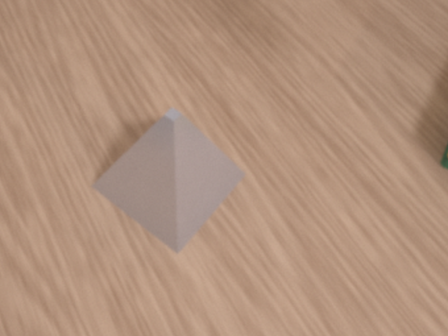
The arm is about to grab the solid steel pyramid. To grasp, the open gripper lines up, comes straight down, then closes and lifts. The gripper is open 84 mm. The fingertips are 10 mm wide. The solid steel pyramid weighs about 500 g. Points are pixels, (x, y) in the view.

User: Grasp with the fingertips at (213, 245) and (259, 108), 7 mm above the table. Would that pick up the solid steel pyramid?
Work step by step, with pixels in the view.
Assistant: Way in: clear.
The fingers overlap it by 7 mm from their tips.
They meet a corner or a slope.
That's too steep for friction to hold.
Answer: No.
